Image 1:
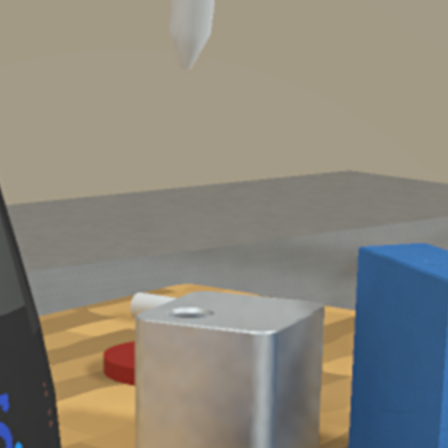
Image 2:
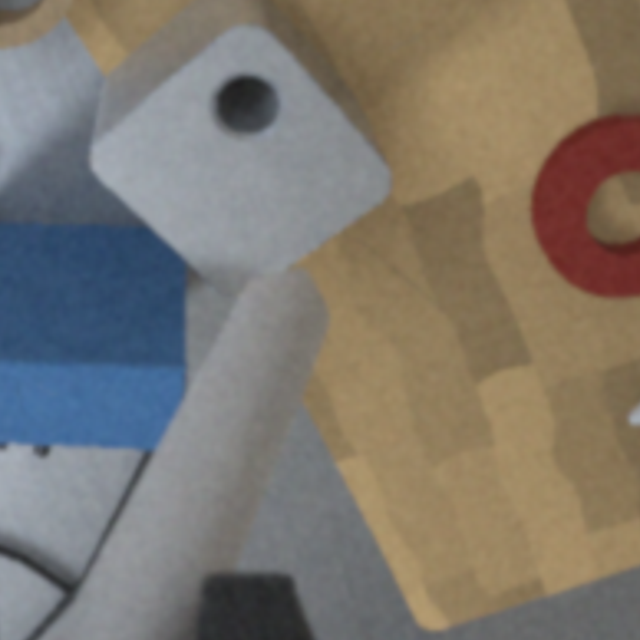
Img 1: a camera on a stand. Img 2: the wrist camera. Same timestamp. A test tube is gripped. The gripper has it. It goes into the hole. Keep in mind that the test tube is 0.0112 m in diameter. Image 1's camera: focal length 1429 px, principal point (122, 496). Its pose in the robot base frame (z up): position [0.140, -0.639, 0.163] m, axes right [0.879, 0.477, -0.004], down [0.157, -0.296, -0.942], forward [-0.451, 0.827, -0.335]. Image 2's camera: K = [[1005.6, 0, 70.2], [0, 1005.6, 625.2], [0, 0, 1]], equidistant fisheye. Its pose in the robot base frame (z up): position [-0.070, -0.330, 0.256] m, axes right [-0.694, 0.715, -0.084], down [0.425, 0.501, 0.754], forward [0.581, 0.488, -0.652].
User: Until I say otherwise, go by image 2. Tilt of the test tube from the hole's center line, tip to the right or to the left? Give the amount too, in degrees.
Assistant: right, 17°

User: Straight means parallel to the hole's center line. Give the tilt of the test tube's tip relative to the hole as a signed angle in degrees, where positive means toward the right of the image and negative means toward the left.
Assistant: +17°
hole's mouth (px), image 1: (189, 313)
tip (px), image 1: (186, 67)
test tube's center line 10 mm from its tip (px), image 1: (190, 31)
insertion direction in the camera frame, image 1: [0.00, 0.94, 0.33]
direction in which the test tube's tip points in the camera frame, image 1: [-0.08, 0.81, 0.59]
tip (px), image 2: (300, 277)
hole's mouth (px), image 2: (248, 107)
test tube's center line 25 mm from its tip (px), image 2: (253, 380)
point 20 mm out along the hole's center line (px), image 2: (255, 146)
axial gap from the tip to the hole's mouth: 67.5 mm
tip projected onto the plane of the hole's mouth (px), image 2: (261, 103)
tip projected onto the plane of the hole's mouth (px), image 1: (183, 311)
